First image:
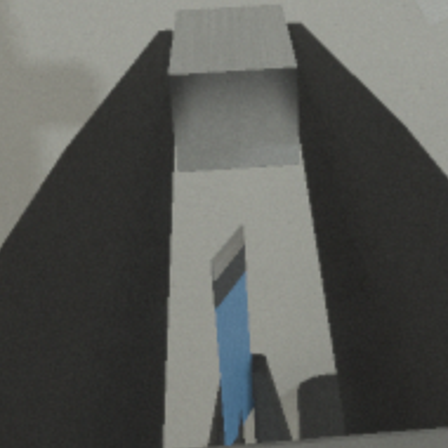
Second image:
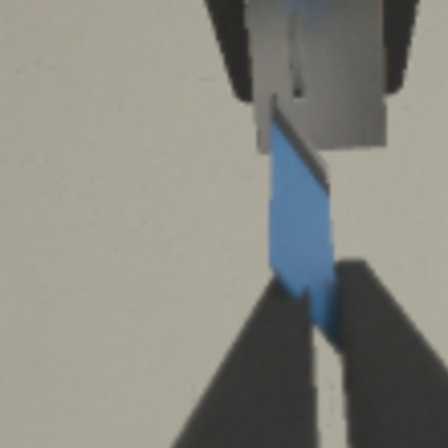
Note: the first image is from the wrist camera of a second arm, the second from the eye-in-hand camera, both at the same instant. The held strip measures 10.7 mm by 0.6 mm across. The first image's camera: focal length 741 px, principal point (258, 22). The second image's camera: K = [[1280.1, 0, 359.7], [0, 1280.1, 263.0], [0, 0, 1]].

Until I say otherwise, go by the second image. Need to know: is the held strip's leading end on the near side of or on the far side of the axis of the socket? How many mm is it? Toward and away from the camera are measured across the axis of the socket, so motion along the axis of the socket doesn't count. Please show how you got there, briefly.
The second image: tip at (299, 130), socket at (296, 57)
The first image: tip at (227, 242), socket at (219, 131)
Let g be the gap along the axis, d the offset away from the second image's camera, and s the offset to the right in the second image
s ≈ 0.1 mm
In the second image it looks 8.5 mm out along the axis: 0.3 g + 0.96 d = 8.5
In the first image it looks 19.3 mm out along the axis: 0.86 g - 0.5 d = 19.3
Solving: g = 23.3 mm, d = 1.6 mm
Answer: far side, 1.6 mm
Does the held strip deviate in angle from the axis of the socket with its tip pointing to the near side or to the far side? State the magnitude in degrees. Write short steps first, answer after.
Tip at (299, 130)
30 mm back along its center line: (303, 238)
If it were straight, that would be at (303, 240)
The difference has a component of 1.5 px to the near side
At about 9.4 px/mm, that's 1.5 / 9.4 = 0.2 mm
Its tail end leans asin(0.2 / 30) = 0° that way
Answer: 0°
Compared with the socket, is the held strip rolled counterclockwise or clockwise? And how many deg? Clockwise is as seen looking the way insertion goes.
counterclockwise, 31°
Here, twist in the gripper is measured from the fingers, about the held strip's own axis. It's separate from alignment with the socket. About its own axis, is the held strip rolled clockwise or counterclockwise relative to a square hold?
counterclockwise
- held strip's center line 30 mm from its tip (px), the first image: (236, 372)
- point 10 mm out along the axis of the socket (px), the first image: (222, 183)
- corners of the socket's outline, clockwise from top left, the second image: (288, 16), (298, 15), (303, 98), (294, 98)
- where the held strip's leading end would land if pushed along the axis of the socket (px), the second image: (297, 69)
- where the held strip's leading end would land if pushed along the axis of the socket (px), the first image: (219, 126)
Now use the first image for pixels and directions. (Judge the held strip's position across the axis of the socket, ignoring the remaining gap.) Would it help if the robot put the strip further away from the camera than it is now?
No
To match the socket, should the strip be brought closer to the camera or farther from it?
Closer
